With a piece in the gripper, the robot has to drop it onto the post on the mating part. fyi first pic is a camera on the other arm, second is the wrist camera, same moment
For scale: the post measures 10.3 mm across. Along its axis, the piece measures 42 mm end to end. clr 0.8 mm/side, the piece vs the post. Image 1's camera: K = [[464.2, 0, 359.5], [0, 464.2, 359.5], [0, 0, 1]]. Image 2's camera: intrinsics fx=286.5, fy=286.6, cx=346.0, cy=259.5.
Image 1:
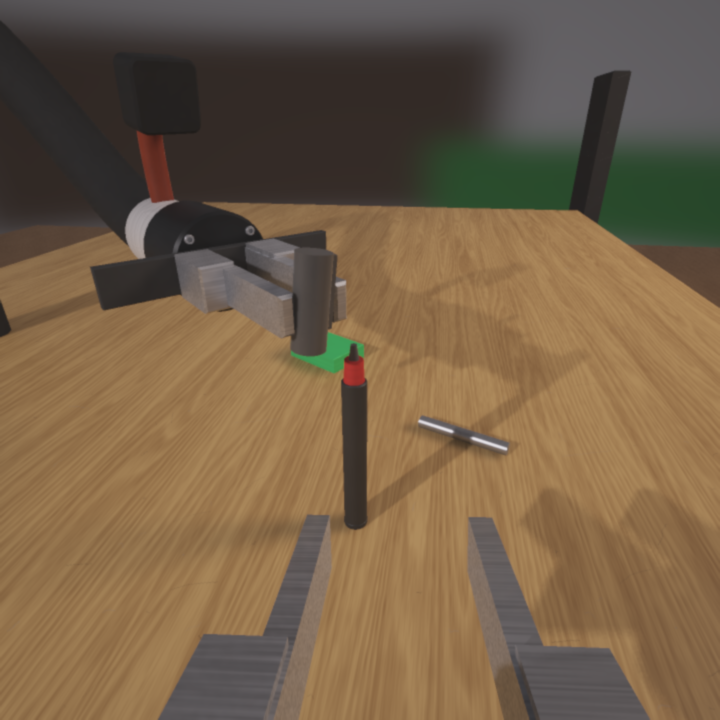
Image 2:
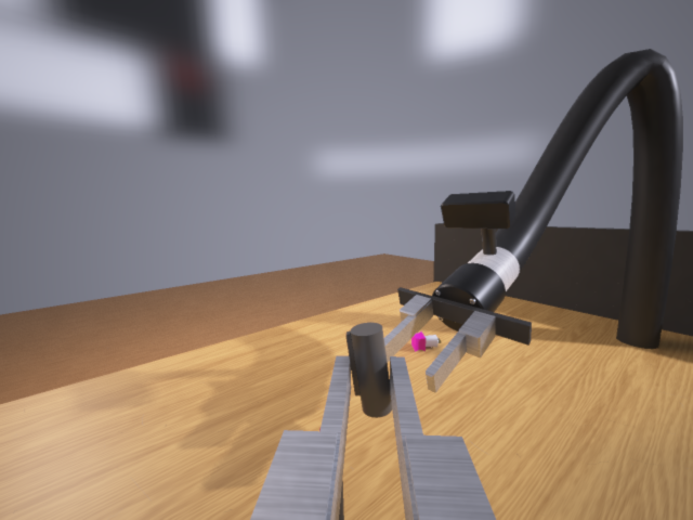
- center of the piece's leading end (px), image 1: (308, 349)
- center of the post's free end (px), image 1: (353, 344)
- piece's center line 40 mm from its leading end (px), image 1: (313, 256)
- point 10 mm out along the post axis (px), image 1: (353, 324)
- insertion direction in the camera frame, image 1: [0.00, 0.89, 0.45]
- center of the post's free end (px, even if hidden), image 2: (328, 415)
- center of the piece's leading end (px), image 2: (377, 407)
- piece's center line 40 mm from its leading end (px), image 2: (366, 332)
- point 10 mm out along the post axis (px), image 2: (327, 398)
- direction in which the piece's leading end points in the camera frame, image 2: [0.15, 0.98, 0.15]
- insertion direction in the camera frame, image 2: [0.03, 0.98, 0.18]
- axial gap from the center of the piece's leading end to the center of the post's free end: 5 mm
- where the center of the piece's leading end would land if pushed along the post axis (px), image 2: (377, 416)
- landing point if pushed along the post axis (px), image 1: (308, 360)

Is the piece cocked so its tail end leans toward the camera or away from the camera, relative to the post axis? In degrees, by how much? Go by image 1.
away, 3.4°

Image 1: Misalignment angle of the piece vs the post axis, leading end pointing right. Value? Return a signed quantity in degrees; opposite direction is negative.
-6.1

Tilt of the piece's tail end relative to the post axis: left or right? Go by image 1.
right

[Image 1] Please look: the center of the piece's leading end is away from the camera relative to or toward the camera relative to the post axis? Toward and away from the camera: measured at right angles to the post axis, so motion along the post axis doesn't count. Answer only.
toward

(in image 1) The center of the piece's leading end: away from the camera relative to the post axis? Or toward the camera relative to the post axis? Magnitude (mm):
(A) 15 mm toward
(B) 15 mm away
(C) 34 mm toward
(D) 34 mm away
A

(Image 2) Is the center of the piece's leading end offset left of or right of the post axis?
right
